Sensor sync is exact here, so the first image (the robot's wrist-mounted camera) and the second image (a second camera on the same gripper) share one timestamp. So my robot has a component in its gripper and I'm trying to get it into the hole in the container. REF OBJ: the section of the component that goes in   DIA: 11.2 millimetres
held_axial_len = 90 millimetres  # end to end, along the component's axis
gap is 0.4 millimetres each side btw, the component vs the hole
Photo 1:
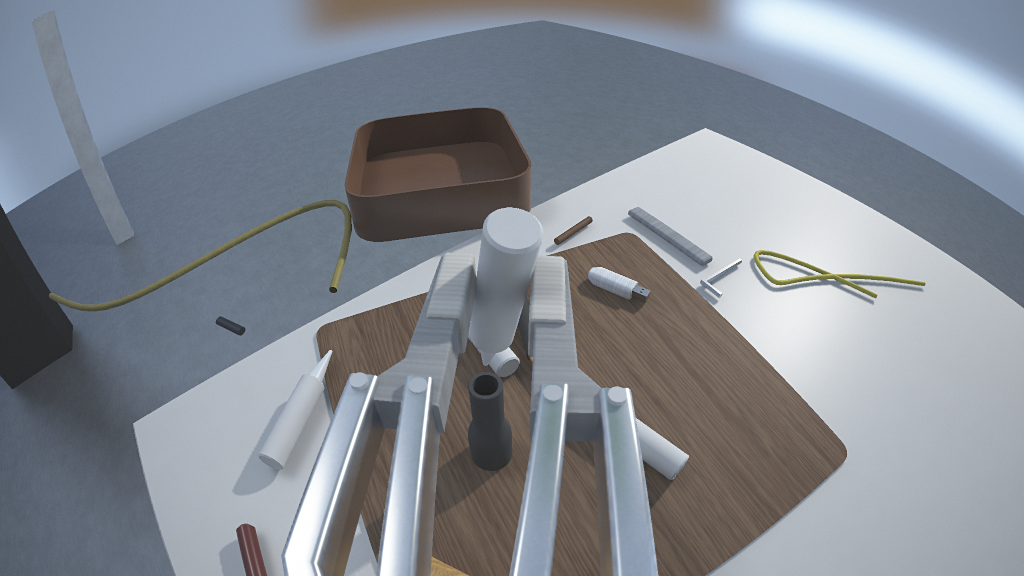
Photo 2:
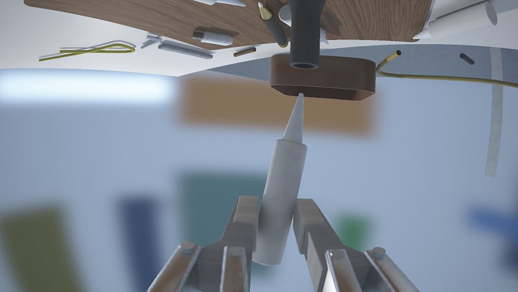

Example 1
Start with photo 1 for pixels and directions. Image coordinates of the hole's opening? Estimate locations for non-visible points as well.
[485, 385]
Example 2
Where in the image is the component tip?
[485, 363]
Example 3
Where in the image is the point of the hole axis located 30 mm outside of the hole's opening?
[482, 342]
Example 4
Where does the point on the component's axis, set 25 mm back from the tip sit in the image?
[491, 337]
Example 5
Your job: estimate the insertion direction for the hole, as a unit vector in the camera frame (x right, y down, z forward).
[0.01, 0.74, 0.67]
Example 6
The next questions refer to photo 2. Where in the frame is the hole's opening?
[304, 66]
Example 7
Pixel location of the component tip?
[301, 93]
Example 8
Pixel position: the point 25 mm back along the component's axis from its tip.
[292, 138]
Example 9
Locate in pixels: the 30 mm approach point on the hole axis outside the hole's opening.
[301, 121]
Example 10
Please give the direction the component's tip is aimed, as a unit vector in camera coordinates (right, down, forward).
[0.22, -0.97, 0.11]
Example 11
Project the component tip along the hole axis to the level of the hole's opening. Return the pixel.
[302, 66]
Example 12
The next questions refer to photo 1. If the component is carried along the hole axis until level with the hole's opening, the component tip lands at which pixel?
[487, 384]
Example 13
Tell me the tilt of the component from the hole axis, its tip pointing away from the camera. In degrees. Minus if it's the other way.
15
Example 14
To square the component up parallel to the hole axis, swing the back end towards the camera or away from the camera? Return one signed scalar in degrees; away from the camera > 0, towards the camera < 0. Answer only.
15
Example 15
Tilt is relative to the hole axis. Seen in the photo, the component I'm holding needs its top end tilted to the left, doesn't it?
Yes
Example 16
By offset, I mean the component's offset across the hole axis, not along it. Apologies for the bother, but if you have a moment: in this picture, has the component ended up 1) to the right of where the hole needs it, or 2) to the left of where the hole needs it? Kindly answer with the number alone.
1
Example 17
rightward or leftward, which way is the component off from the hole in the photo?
rightward
